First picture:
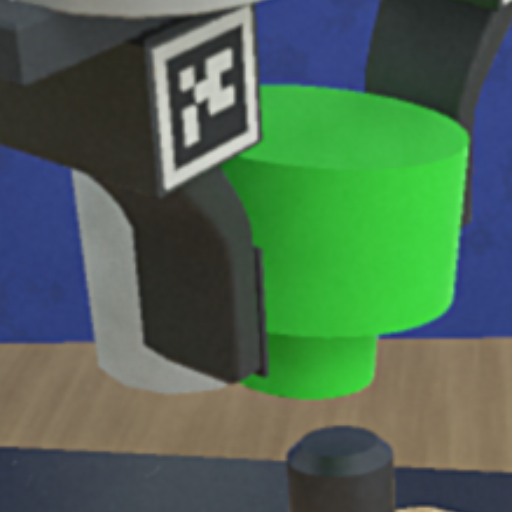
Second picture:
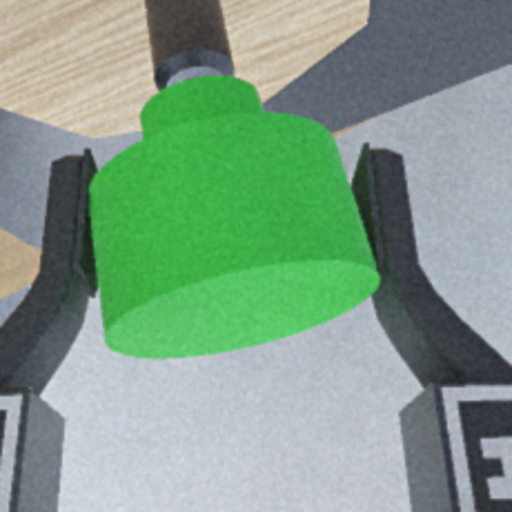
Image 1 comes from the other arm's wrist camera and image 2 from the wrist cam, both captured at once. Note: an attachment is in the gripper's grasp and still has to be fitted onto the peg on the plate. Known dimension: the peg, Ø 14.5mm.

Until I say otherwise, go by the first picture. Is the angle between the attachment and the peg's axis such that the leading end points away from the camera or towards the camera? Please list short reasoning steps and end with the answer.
Leading end at (299, 370)
30 mm back along its center line: (313, 151)
If it were straight, that would be at (286, 149)
The difference has a component of 1.7 px towards the camera
At about 1.94 px/mm, that's 1.7 / 1.94 = 0.9 mm
Its back end leans asin(0.9 / 30) = 2° that way, so its leading end points away from the camera
Answer: Away
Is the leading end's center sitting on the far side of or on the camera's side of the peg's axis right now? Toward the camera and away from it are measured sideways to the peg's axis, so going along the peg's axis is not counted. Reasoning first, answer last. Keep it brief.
The first picture: leading end at (299, 370), peg at (339, 440)
The second picture: leading end at (199, 107), peg at (196, 85)
Let g be the gap along the axis, d the offset away from the first picture's camera, and s the offset to the right in the first picture
s ≈ -4.8 mm
In the first picture it looks 9.6 mm out along the axis: 0.92 g + 0.39 d = 9.6
In the second picture it looks 0.0 mm across the axis (right is positive): 0.81 d + 0.58 s = 0.0
Solving: g = 9.0 mm, d = 3.4 mm
Answer: Far side
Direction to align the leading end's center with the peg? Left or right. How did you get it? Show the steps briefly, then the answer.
Leading end at (299, 370), peg at (339, 440)
Gap along the axis ≈ 9.0 mm
Pushed straight on, it lands at (303, 432)
Its miss has a component of 35.3 px left
Scale that way ≈ 7.42 px/mm
Offset = 35.3 / 7.42 = 4.8 mm
Answer: Right
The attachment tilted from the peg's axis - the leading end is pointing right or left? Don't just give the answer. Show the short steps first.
Leading end at (299, 370)
30 mm back along its center line: (313, 151)
If it were straight, that would be at (286, 149)
The difference has a component of 26.9 px right
At about 7.93 px/mm, that's 26.9 / 7.93 = 3.4 mm
Its back end leans asin(3.4 / 30) = 7° that way, so its leading end points left
Answer: Left
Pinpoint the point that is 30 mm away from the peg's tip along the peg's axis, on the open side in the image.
(328, 224)
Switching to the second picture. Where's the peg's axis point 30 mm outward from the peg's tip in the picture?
(222, 242)
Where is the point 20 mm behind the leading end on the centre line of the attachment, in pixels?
(224, 223)
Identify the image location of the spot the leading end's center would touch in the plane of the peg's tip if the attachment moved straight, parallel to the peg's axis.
(192, 65)
